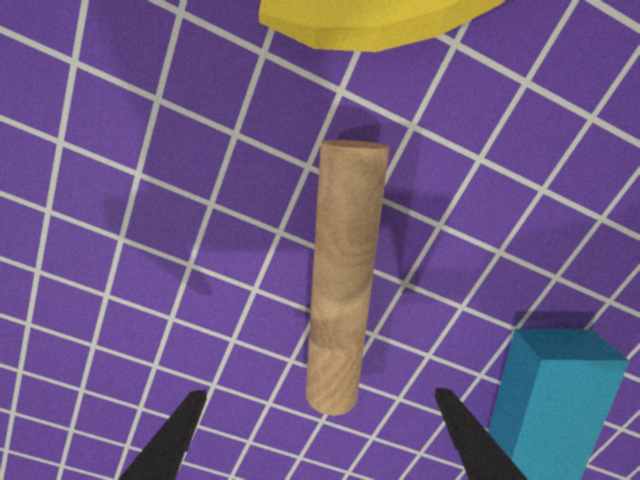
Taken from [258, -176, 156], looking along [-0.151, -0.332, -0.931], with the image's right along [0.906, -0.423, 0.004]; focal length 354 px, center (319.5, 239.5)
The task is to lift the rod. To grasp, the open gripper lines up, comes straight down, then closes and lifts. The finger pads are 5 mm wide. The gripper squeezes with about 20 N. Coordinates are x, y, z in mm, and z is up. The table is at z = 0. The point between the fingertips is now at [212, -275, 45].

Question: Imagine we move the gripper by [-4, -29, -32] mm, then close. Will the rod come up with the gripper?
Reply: Yes
